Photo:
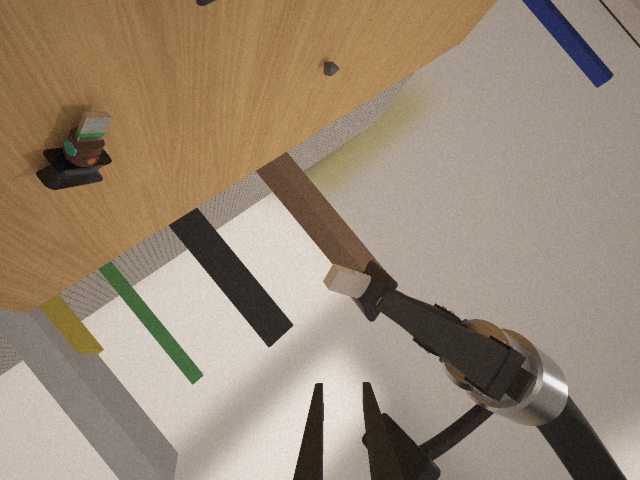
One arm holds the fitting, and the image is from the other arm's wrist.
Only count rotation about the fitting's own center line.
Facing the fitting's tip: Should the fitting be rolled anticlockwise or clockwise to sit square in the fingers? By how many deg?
11° anticlockwise
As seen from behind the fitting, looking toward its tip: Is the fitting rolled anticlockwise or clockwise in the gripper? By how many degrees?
11° anticlockwise
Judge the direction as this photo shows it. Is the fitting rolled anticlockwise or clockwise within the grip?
Clockwise
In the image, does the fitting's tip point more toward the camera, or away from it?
Toward
